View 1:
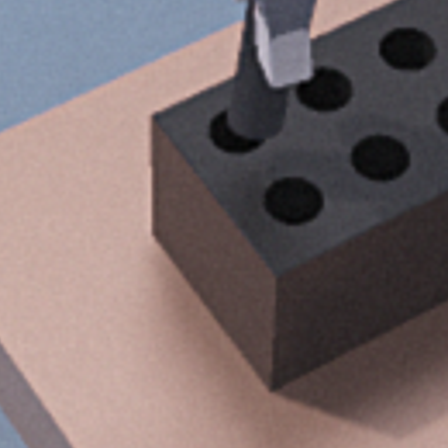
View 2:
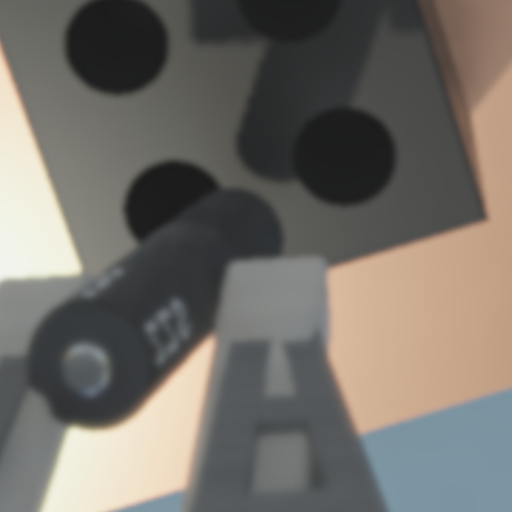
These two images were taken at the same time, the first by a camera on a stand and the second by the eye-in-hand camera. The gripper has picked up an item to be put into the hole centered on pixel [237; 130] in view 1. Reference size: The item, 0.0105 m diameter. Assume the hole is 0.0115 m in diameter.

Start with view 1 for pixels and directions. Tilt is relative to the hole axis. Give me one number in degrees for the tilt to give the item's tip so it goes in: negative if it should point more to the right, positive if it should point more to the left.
-6°
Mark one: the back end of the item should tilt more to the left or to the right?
left
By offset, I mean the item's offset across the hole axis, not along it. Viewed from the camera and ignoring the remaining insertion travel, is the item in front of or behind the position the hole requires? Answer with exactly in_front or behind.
in_front
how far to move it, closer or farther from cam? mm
farther, 6.9 mm
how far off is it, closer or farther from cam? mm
closer, 6.9 mm
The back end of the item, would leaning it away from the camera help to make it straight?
No
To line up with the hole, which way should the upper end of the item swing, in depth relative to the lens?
Toward the lens
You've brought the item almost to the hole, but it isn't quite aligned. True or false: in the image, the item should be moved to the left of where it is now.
True
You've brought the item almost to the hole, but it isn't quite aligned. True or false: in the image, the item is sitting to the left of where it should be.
False
